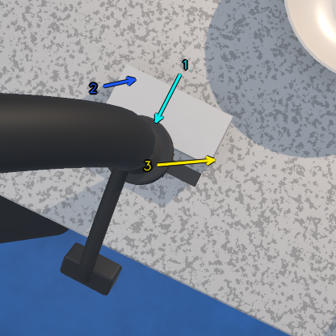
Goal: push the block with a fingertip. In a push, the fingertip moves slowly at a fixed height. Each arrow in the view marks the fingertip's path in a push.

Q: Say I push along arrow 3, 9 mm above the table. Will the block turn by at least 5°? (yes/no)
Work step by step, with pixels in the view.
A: The push goes from (158, 164) to (213, 160).
In the view, it goes mostly right.
The center of mass is at (168, 116).
The push's line passes below the center of mass.
Pushing right, below the center of mass, turns it counterclockwise.
Answer: yes
